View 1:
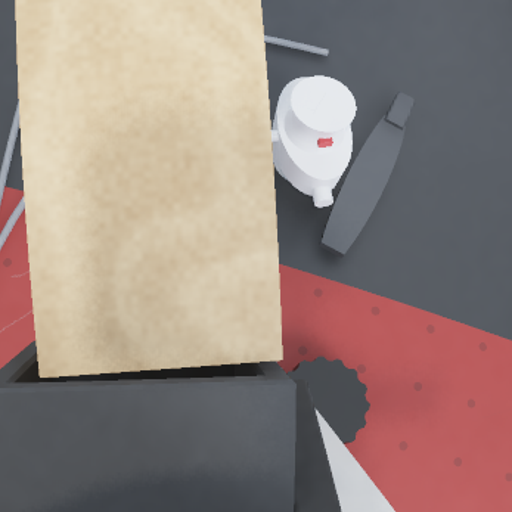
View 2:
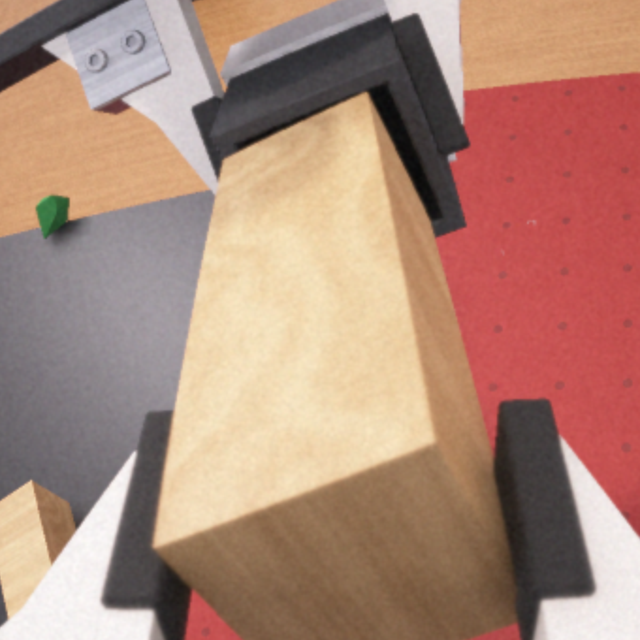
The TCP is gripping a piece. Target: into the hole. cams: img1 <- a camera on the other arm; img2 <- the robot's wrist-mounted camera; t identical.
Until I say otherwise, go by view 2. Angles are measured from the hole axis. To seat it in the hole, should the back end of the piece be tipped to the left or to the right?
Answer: left
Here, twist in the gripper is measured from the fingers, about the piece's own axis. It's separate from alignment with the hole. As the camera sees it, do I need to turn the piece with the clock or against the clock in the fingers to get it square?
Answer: with
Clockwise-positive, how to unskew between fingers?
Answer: +23°
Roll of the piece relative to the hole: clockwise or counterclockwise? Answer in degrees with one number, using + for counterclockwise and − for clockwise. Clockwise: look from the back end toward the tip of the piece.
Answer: +2
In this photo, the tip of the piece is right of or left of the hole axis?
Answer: Left
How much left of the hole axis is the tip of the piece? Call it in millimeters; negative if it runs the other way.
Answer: +2.2
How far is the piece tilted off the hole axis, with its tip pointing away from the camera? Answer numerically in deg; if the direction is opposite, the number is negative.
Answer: +1
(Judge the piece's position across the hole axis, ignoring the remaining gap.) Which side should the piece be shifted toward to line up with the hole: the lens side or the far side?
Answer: the lens side
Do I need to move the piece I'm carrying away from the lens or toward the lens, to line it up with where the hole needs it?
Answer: I need to move it toward the lens.
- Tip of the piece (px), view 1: (157, 348)
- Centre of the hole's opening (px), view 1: (138, 356)
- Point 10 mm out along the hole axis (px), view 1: (135, 274)
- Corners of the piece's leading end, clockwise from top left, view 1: (64, 339), (244, 327), (282, 360), (39, 377)
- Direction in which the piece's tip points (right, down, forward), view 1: [0.06, 0.98, 0.18]
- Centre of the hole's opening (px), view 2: (342, 182)
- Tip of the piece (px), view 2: (329, 189)
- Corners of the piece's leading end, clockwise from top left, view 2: (223, 159), (366, 91), (429, 220), (295, 279)
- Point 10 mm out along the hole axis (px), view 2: (342, 209)
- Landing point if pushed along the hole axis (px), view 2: (329, 187)
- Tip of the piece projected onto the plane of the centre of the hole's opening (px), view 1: (157, 355)
